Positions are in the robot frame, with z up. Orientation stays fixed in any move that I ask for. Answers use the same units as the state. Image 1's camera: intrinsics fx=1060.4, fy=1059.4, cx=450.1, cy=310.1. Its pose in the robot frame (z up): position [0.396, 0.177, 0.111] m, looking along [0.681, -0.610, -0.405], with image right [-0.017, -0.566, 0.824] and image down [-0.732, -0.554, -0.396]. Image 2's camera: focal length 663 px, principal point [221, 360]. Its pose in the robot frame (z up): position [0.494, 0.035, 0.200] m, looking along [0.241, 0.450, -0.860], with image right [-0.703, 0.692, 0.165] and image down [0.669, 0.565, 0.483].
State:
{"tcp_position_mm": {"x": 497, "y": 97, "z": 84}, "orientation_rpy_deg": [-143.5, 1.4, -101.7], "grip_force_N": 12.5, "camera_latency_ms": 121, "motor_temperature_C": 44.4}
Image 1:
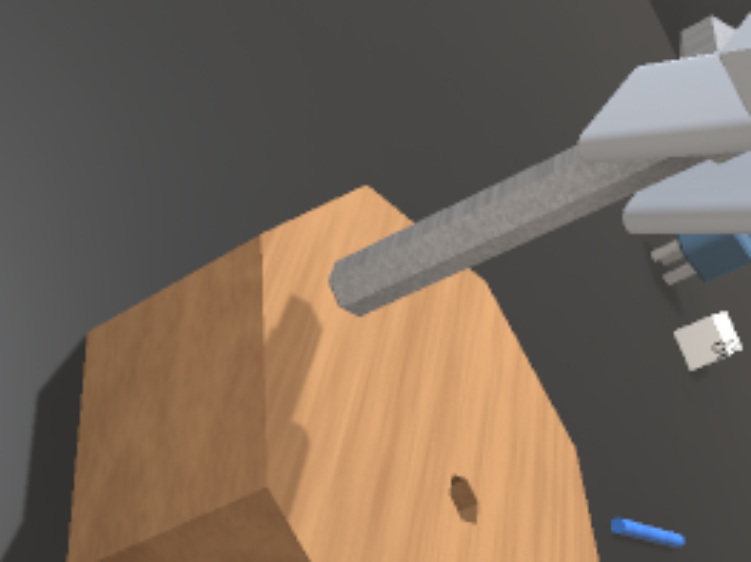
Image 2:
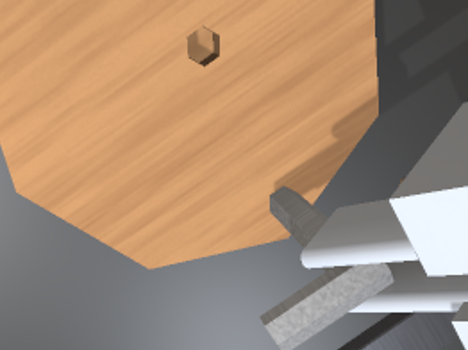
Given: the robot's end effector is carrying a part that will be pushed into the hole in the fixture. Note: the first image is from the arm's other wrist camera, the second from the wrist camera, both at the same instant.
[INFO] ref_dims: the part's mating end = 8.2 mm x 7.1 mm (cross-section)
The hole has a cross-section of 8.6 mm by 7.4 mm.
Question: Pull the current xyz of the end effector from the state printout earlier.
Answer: {"x": 497, "y": 97, "z": 84}

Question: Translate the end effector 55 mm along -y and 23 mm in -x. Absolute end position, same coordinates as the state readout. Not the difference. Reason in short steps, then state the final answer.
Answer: Now at {"x": 497, "y": 97, "z": 84}
Move by {"x": -23, "y": -55, "z": 0}
x: 497 - 23 = 474
y: 97 - 55 = 42
z: 84 + 0 = 84
Answer: {"x": 474, "y": 42, "z": 84}

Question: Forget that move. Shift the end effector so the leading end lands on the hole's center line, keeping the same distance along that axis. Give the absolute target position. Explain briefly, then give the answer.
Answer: Now at {"x": 497, "y": 97, "z": 84}
Move by {"x": -11, "y": -38, "z": 0}
x: 497 - 11 = 486
y: 97 - 38 = 59
z: 84 + 0 = 84
Answer: {"x": 486, "y": 59, "z": 84}
